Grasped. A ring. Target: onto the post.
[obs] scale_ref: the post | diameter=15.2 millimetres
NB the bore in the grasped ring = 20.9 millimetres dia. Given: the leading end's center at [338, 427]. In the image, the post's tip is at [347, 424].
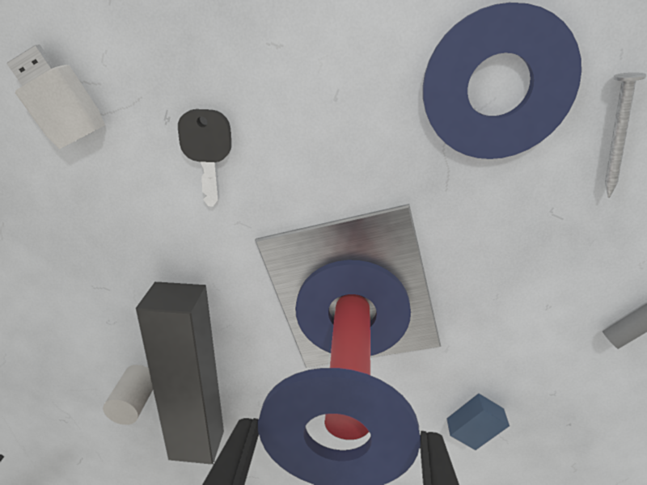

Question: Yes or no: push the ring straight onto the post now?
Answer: No. Shift the ring 2.9 mm right. Then guide it straight on.
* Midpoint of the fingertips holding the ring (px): [337, 430]
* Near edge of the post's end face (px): [348, 407]
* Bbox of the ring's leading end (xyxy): [261, 366, 419, 478]
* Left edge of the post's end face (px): [324, 422]
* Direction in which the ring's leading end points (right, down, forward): [0.13, -0.46, 0.88]
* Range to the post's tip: 16.0 cm
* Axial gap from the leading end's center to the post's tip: 3.0 mm
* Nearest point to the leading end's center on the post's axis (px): [347, 432]
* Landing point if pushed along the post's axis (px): [338, 419]
